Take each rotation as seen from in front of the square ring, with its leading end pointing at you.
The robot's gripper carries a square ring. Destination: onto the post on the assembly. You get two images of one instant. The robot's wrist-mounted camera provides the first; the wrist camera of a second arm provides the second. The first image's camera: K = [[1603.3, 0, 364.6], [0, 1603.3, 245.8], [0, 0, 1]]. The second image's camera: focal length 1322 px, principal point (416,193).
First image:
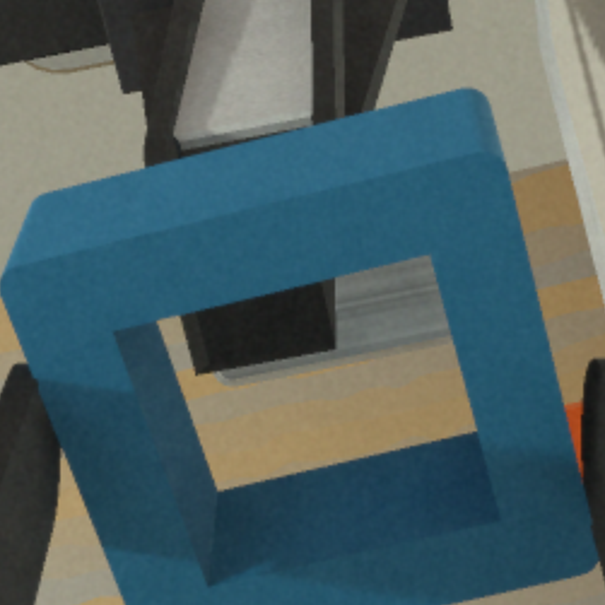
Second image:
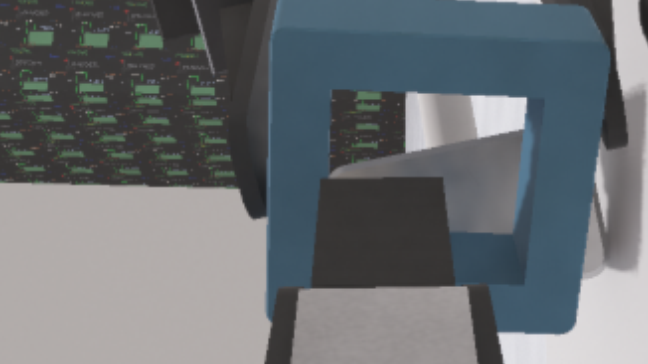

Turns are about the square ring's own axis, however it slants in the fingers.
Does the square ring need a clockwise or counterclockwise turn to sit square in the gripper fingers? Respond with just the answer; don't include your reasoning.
counterclockwise
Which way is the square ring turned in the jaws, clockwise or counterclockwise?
clockwise
